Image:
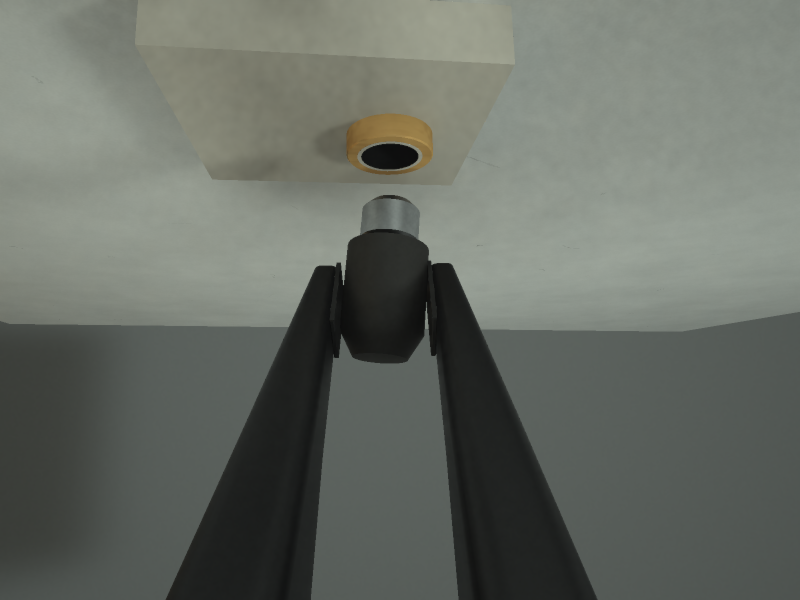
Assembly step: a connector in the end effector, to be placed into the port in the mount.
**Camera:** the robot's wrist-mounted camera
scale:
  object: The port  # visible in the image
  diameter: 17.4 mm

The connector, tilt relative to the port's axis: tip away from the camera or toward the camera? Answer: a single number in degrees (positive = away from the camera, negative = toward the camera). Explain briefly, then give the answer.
If it were straight, the connector would be seen about 69° from end-on
It's seen about 63° from end-on
Its tail end leans 69 - 63 = 6° toward the camera, so its tip points away from the camera
So: 6

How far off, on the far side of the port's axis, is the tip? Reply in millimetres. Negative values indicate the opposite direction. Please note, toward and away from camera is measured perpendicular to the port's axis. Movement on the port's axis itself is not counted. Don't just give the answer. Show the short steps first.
Tip at (391, 204), port at (389, 157)
Gap along the axis ≈ 16.4 mm
Pushed straight in, it lands at (390, 151)
Its miss has a component of 5.5 px toward the camera
Scale that way ≈ 1.53 px/mm
Offset = 5.5 / 1.53 = 3.6 mm
So: -3.6

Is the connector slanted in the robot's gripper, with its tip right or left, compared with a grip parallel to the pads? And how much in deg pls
right, 5°

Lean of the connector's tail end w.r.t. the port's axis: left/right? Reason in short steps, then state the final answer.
Tip at (391, 204)
30 mm back along its center line: (384, 303)
If it were straight, that would be at (393, 305)
The difference has a component of 9.6 px left
At about 3.6 px/mm, that's 9.6 / 3.6 = 2.7 mm
Its tail end leans asin(2.7 / 30) = 5° that way, so its tip points right
So: left
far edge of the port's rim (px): (390, 169)
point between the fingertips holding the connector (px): (384, 279)
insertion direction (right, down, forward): [-0.02, -0.98, 0.18]
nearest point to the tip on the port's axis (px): (391, 208)
